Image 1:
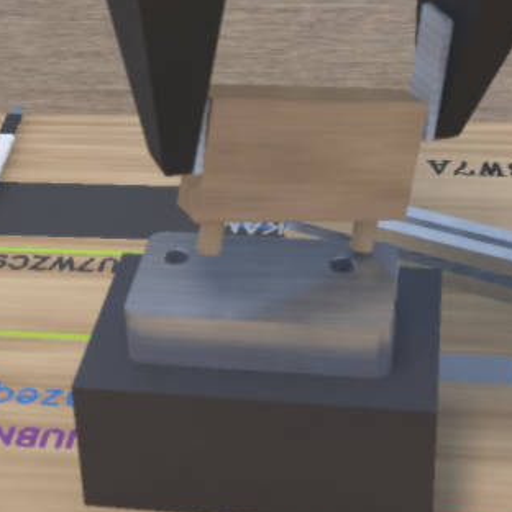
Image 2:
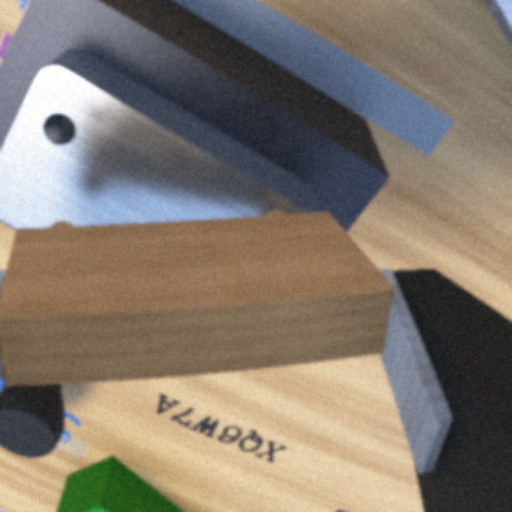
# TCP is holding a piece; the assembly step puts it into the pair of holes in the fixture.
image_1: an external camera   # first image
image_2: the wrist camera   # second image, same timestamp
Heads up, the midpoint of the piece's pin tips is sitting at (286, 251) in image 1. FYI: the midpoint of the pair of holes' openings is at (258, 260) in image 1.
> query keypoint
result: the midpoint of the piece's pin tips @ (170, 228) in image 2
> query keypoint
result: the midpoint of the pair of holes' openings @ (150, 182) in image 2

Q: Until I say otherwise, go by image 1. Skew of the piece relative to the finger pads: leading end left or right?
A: left
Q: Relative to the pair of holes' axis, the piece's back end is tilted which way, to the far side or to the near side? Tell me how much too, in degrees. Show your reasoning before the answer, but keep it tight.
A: If it were straight, the piece would be seen about 57° from end-on
It's seen about 69° from end-on
Its back end leans 69 - 57 = 12° to the far side, so its leading end points to the near side
=> far side, 12°
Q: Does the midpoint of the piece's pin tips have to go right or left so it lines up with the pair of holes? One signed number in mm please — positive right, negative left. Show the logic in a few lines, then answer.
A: Leading end at (286, 251), pair of holes at (258, 260)
Gap along the axis ≈ 5.6 mm
Pushed straight in, it lands at (286, 270)
Its miss has a component of 28.2 px right
Scale that way ≈ 4.11 px/mm
Offset = 28.2 / 4.11 = 6.9 mm
=> -6.9
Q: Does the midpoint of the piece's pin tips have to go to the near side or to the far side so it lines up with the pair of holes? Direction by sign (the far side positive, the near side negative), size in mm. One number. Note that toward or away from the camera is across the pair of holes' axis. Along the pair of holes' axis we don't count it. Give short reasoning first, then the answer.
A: Image 1: leading end at (286, 251), pair of holes at (258, 260)
Image 2: leading end at (170, 228), pair of holes at (150, 182)
Let g be the gap along the axis, d the offset away from image 1's camera, and s the offset to the right in image 1
s ≈ 6.9 mm
In image 1 it looks 2.2 mm out along the axis: 0.84 g + 0.54 d - 0.01 s = 2.2
In image 2 it looks 6.9 mm out along the axis: 0.45 g - 0.89 d + 0.05 s = 6.9
Solving: g = 5.6 mm, d = -4.5 mm
=> +4.5
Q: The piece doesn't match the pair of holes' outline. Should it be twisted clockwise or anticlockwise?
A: clockwise
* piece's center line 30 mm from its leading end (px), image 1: (306, 133)
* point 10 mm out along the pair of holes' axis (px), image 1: (257, 226)
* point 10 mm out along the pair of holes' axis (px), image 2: (141, 205)
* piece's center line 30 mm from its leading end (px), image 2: (192, 306)
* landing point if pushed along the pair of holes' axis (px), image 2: (173, 214)
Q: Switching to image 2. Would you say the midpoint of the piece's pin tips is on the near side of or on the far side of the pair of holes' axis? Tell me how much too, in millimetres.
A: far side, 5.3 mm
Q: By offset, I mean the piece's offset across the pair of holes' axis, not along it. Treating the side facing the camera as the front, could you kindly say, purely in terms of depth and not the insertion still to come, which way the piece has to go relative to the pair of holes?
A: Toward the front
